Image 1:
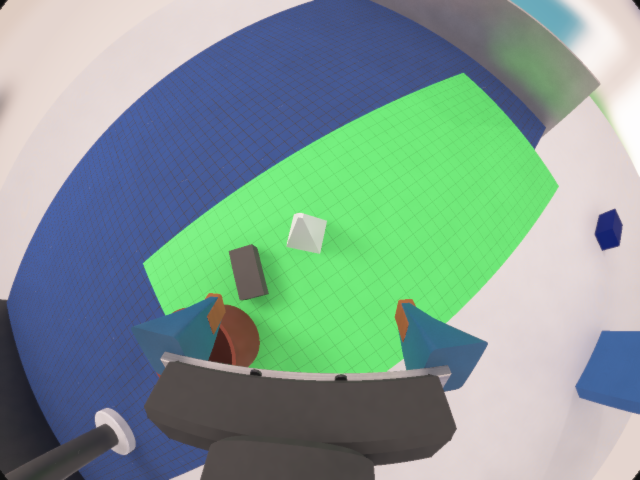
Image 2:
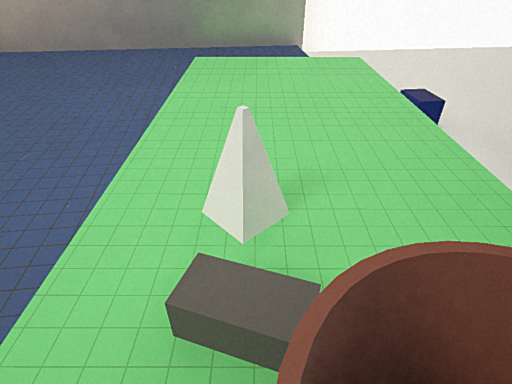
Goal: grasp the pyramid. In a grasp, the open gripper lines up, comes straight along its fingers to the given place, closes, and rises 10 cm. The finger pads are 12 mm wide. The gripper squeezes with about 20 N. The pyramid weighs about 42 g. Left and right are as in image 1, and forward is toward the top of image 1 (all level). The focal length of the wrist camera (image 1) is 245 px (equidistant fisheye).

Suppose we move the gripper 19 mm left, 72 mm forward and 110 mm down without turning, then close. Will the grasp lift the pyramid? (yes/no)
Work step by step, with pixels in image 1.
Open fingertips: [250, 233] and [347, 235]
Their height above the table: 30 mm
Way in: clear.
The fingers overlap it by 14 mm from their tips.
Width at the pads: 27 mm
Once gripped, the pads press on it about 20° from head-on.
Weight: about 42 g
Center of mass: [305, 229]
The pads can hold that.
Answer: yes

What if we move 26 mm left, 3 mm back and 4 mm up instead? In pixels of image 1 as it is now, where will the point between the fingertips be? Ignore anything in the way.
[263, 312]

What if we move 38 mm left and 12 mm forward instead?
[247, 286]
